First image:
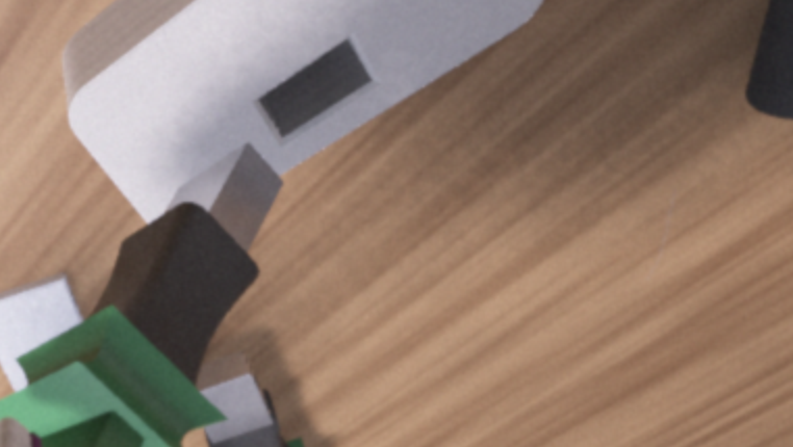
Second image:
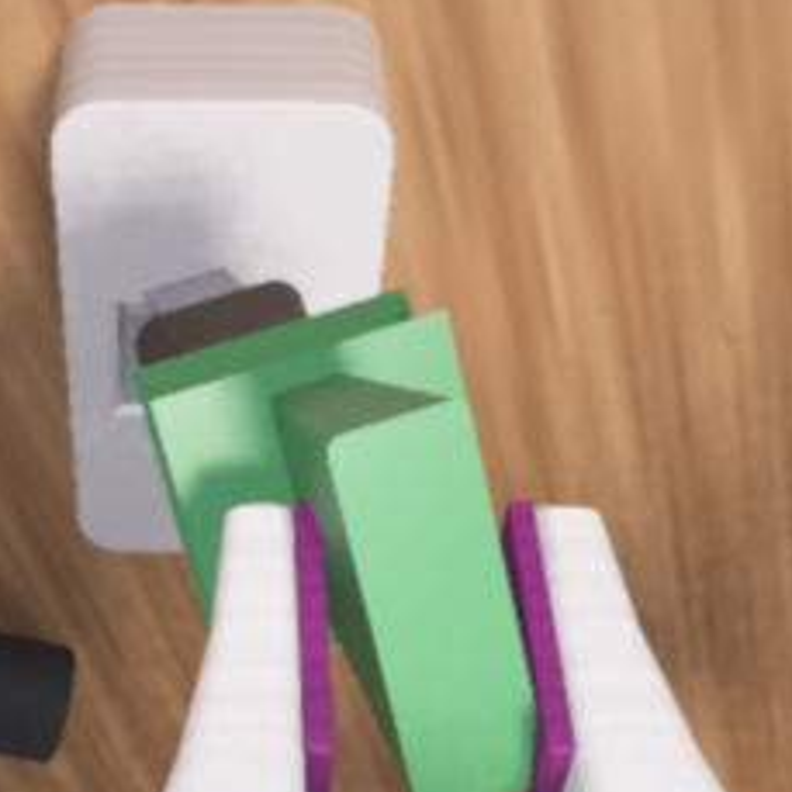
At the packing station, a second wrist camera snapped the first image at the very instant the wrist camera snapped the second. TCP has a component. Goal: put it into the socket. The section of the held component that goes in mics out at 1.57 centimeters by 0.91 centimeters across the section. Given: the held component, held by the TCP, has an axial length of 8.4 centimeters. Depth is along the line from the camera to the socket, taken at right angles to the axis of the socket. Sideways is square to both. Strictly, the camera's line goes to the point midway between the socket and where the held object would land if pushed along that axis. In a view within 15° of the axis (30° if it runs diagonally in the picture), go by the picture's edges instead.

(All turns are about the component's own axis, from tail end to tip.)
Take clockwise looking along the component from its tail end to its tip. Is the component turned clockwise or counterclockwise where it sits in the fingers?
Counterclockwise
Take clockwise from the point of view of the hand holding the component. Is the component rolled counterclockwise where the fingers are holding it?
Yes
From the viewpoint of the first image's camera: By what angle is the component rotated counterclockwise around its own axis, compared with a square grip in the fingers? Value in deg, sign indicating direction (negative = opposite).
+16
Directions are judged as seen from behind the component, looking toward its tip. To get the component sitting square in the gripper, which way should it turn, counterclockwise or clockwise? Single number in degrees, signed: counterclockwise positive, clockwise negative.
-16
